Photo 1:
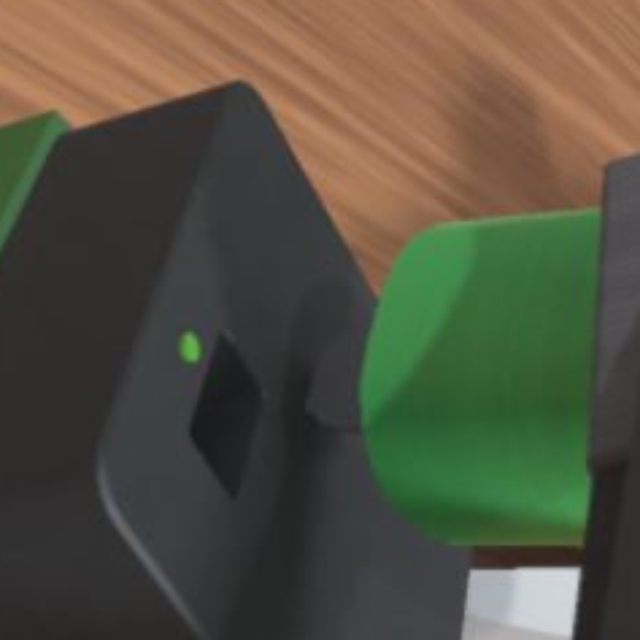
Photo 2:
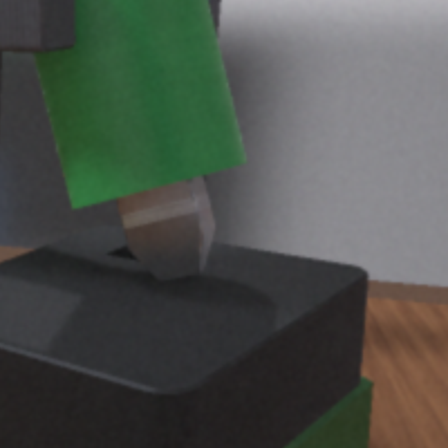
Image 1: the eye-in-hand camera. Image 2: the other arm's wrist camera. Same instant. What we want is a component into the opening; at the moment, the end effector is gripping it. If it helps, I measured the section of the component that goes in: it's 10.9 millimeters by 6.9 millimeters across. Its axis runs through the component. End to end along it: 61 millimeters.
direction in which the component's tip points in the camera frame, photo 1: [-0.88, 0.11, 0.46]
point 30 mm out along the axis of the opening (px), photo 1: x=615, y=310

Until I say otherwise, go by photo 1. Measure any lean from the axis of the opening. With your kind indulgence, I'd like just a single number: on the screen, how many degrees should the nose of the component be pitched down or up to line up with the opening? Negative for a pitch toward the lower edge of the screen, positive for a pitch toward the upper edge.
-9°

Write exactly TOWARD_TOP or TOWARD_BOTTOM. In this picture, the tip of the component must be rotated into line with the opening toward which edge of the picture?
TOWARD_BOTTOM

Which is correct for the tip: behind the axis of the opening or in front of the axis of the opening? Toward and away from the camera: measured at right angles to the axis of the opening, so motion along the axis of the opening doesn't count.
behind

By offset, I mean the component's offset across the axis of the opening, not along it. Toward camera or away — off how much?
15.1 mm away from the camera.
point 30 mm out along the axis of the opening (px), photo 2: x=148, y=54
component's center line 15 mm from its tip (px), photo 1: x=480, y=381
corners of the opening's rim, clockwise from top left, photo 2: x=104, y=254, x=132, y=242, x=193, y=253, x=167, y=265
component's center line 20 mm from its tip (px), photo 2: x=146, y=135

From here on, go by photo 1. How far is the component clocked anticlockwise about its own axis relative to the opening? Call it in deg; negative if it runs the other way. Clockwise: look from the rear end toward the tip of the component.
17

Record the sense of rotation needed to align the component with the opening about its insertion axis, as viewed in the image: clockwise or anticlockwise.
clockwise
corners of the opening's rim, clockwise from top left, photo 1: x=222, y=325, x=266, y=394, x=237, y=505, x=188, y=434
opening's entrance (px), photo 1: x=229, y=413

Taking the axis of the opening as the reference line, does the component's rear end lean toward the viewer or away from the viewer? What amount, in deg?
16° toward

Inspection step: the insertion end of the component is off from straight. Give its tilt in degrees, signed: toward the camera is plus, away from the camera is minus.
-16°
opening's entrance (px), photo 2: x=148, y=253
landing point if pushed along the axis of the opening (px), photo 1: x=312, y=392
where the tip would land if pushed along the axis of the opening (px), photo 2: x=181, y=283
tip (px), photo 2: x=181, y=275
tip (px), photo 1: x=325, y=389
